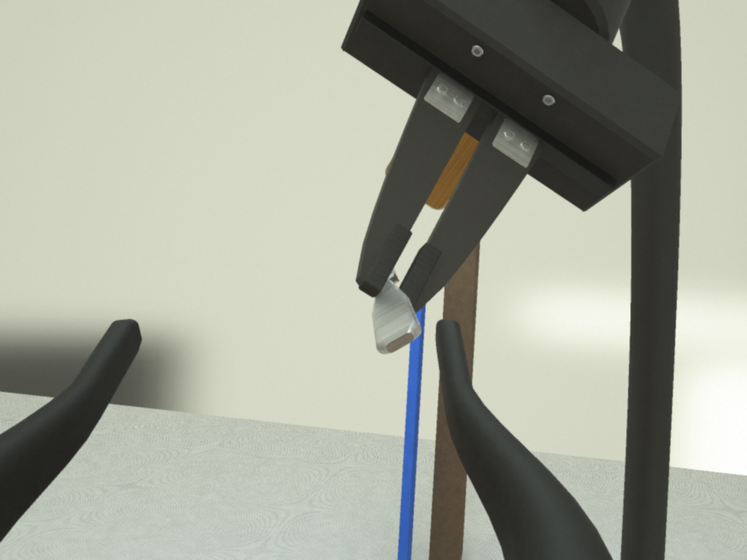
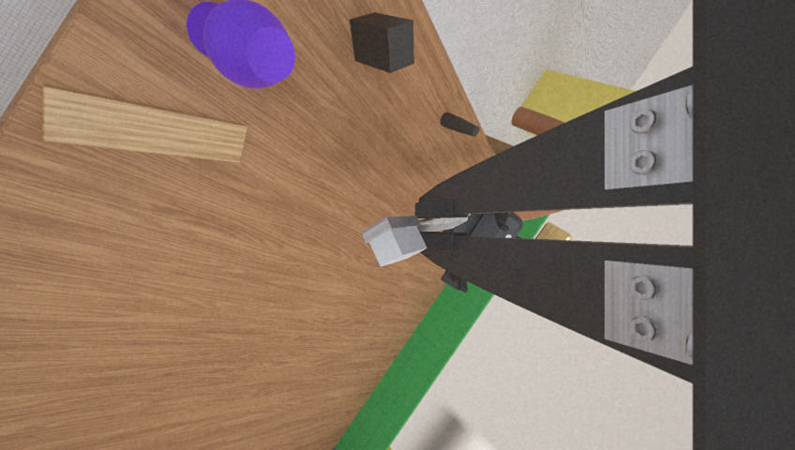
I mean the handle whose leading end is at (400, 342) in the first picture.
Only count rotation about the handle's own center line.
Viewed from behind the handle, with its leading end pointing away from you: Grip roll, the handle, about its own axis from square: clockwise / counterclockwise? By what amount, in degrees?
27.0 degrees counterclockwise
